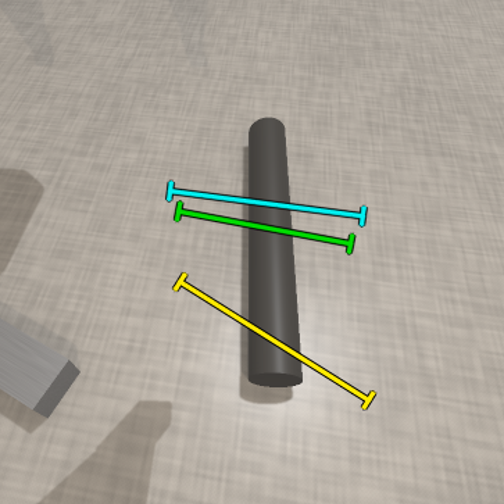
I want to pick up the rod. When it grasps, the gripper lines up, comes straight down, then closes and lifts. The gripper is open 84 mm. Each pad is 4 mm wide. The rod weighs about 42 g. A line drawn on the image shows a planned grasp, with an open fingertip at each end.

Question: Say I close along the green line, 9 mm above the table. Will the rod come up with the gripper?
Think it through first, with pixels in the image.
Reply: Open fingertips: (178, 211) and (350, 243)
Way in: clear.
The fingers overlap it by 11 mm from their tips.
Width at the pads: 21 mm
Once gripped, the pads press on it about 10° from head-on.
Weight: about 42 g
Center of mass: (270, 231), 3 mm horizontally from the middle of where it's gripped
The pads can hold that.
Answer: Yes
